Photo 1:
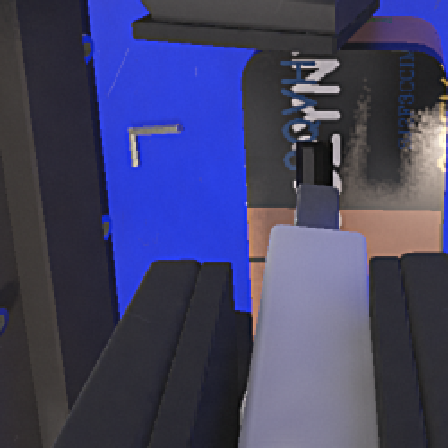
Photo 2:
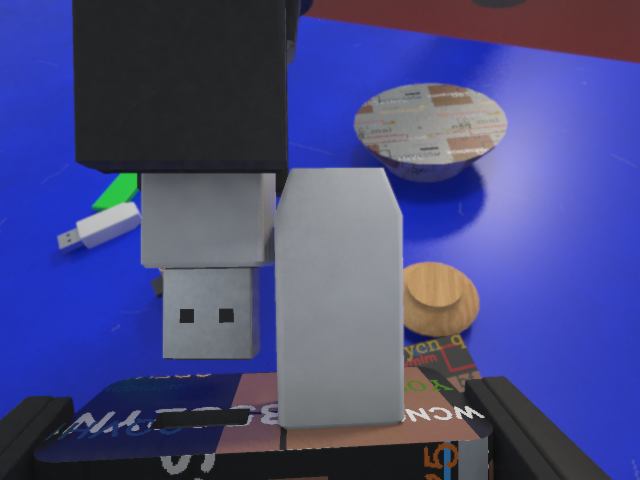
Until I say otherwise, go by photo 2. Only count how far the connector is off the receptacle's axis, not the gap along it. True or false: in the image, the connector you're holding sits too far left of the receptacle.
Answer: False
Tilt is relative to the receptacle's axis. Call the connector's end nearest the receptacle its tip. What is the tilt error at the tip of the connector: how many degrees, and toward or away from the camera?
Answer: 4.9° toward the camera
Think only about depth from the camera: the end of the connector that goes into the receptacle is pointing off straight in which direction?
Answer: Toward the camera
